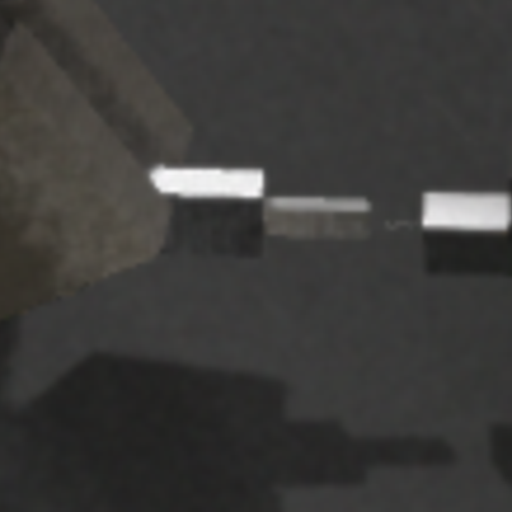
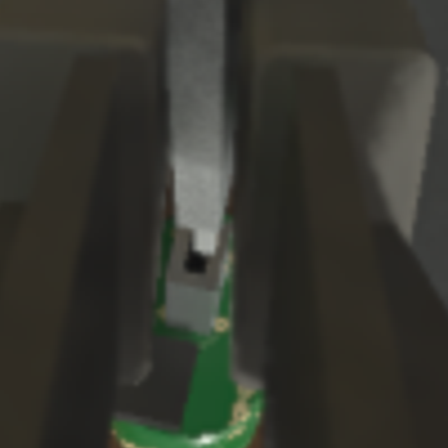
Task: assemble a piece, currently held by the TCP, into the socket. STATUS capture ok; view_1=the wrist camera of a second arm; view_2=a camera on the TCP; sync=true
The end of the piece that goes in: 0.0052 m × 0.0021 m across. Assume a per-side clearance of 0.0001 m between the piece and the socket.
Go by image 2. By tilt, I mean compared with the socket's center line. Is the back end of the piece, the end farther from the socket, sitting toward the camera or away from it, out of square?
Toward the camera
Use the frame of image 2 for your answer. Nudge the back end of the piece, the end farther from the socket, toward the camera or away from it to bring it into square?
Away from it
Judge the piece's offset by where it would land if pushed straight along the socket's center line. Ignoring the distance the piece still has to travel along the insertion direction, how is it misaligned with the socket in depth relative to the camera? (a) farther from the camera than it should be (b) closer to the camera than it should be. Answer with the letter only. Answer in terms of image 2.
b
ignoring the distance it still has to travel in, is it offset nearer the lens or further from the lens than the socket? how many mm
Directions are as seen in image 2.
nearer the lens, 1.1 mm
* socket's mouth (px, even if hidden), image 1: (425, 233)
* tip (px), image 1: (368, 219)
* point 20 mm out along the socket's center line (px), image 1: (267, 228)
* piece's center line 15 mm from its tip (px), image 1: (248, 215)
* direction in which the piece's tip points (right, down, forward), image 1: [0.99, 0.02, 0.12]
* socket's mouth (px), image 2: (198, 251)
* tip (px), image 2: (209, 232)
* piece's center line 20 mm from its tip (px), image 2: (209, 145)
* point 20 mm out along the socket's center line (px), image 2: (203, 167)
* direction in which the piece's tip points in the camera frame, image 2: [-0.01, 0.53, 0.85]
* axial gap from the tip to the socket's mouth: 7.3 mm
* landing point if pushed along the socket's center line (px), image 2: (207, 260)
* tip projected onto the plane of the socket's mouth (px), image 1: (425, 221)
